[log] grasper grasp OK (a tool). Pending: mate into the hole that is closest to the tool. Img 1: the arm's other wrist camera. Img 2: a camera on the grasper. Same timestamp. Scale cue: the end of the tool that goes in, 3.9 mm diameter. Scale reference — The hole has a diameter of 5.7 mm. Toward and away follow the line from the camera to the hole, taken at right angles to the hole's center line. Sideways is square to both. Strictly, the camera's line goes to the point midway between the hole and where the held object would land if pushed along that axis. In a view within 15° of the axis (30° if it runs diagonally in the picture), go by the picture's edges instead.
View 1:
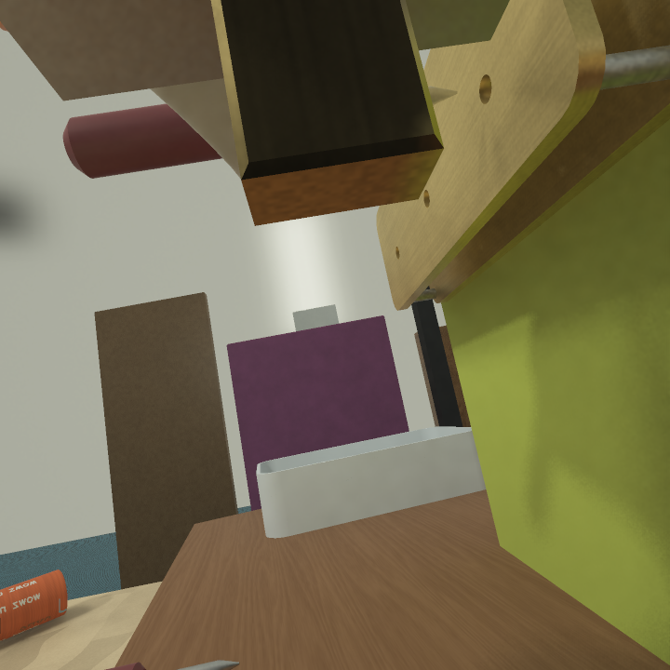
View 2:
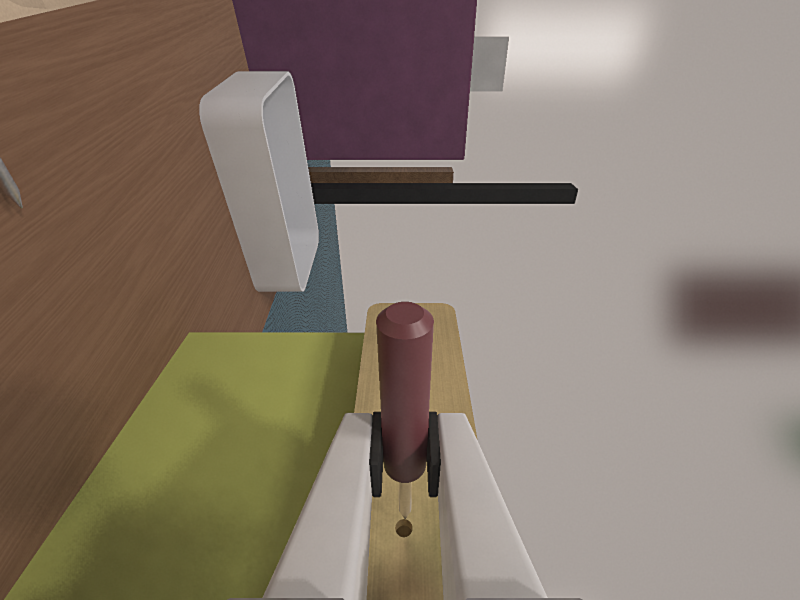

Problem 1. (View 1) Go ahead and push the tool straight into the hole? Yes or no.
Yes. It's lined up and straight, so slide it straight in.

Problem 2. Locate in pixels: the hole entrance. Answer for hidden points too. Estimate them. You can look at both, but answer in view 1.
(485, 89)

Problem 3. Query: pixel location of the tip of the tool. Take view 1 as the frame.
(456, 92)

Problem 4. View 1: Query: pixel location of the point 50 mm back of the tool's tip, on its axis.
(225, 127)

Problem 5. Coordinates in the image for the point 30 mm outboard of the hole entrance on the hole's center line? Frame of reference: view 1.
(348, 110)

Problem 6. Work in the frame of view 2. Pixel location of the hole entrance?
(403, 528)

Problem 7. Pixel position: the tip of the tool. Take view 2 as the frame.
(405, 518)

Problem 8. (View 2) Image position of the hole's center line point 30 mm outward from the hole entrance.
(403, 476)

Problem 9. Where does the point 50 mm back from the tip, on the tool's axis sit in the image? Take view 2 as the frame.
(405, 414)

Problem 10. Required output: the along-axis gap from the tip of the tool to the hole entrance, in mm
6.2 mm

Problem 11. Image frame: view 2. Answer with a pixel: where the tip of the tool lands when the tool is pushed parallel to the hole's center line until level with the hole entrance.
(405, 527)

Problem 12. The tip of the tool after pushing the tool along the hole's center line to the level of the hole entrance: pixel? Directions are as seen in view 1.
(484, 88)
